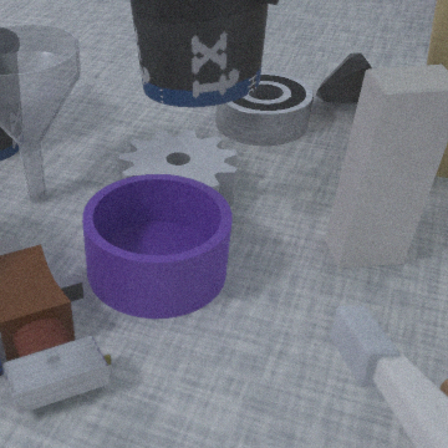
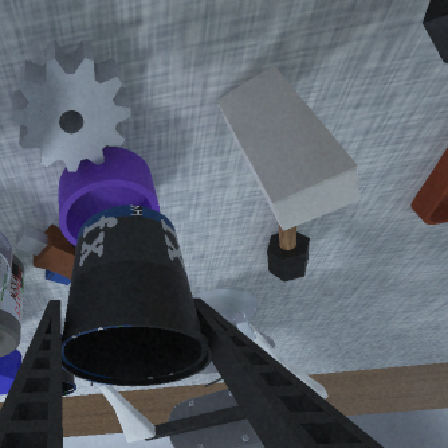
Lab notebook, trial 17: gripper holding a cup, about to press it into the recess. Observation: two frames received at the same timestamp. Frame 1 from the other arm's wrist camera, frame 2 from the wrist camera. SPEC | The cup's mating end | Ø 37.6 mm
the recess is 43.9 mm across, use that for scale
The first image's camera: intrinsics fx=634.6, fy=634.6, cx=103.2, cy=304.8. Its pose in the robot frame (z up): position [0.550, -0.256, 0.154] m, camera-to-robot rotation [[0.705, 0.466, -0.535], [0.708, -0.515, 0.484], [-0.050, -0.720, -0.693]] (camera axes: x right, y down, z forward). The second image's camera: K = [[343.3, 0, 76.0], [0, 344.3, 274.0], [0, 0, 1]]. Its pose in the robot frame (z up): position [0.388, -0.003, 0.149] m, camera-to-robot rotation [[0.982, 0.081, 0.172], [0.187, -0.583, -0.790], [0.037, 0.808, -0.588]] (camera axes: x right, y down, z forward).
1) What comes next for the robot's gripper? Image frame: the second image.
Tilt the cup's rear end 5° right, pivoting on its leading end. Shift the cup 5.9 mm left and 24.8 mm away from the camera. Then slide it straight in.
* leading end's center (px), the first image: (200, 82)
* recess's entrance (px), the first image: (156, 214)
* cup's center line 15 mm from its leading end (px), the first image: (199, 34)
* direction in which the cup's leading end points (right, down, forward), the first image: [0.12, 0.75, 0.65]
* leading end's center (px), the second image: (125, 241)
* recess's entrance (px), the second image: (109, 220)
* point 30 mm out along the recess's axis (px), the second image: (115, 267)
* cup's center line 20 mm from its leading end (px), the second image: (127, 284)
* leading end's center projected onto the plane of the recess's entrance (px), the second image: (115, 179)
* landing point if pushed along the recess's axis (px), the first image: (195, 179)

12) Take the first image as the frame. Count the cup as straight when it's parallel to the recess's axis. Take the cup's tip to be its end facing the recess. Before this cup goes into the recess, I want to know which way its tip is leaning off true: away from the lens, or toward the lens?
Toward the lens

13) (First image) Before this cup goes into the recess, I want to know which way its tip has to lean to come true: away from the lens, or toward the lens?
Away from the lens
